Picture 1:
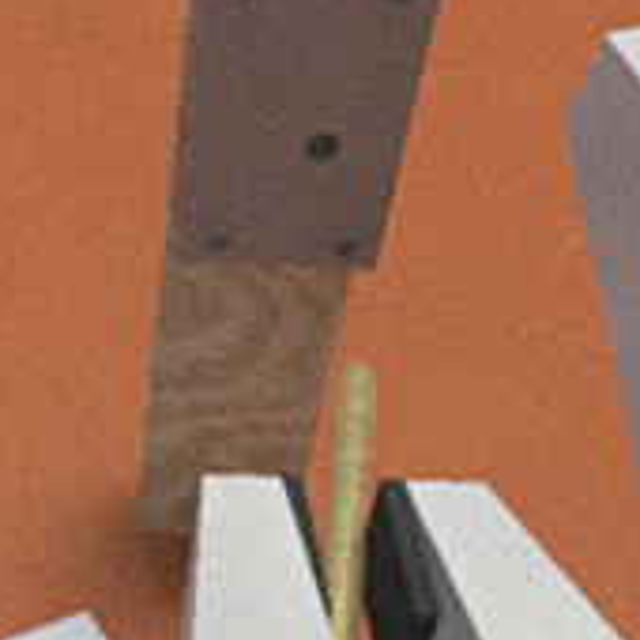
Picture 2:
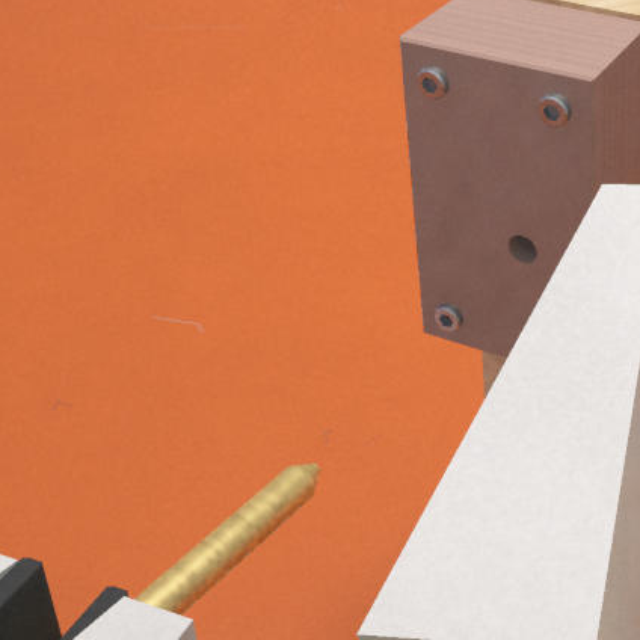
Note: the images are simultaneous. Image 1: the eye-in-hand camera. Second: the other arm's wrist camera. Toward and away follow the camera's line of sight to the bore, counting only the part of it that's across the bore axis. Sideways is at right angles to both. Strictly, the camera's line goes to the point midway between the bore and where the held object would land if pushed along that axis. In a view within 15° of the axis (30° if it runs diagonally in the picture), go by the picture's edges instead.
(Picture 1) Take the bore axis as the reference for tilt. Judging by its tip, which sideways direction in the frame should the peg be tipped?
Left

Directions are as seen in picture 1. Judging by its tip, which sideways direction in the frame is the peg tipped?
Right

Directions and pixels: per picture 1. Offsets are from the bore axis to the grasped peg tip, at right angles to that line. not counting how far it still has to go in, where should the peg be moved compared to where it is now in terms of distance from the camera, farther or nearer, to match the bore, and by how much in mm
farther, 2 mm

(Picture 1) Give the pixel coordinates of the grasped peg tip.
[358, 365]

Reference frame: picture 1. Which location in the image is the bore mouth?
[321, 147]

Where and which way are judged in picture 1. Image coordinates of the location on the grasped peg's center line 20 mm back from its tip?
[347, 493]

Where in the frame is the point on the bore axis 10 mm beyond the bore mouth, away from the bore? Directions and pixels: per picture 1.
[327, 187]

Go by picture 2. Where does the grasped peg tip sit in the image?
[316, 467]

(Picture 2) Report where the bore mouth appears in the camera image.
[522, 249]

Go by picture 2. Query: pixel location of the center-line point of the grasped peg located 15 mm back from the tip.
[207, 563]

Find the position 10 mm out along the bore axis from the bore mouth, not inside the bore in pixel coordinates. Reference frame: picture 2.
[488, 288]

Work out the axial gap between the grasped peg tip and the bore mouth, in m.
0.048

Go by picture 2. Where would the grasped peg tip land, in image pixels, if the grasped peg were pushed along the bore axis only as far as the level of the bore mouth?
[523, 236]

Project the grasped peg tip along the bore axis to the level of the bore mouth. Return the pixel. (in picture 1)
[325, 132]

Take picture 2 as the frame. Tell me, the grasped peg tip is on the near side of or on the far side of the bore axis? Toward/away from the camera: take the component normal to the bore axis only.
near side

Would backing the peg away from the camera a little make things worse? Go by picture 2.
No
